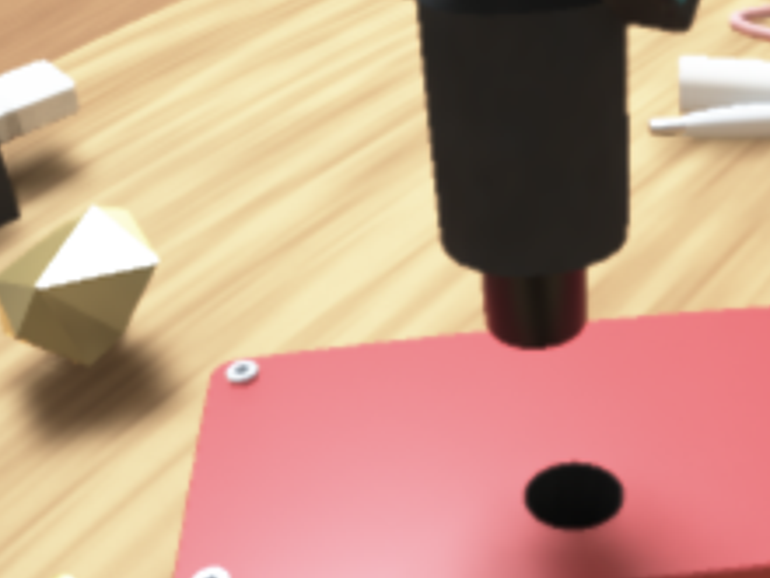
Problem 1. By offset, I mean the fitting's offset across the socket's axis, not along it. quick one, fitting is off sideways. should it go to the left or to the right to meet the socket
to the right
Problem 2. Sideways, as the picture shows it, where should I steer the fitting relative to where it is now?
Further right
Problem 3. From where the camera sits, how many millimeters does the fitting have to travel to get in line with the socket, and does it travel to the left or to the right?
3.5 mm, to the right
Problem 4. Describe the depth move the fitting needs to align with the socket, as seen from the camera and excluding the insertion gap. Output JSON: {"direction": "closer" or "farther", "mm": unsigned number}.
{"direction": "closer", "mm": 3.9}
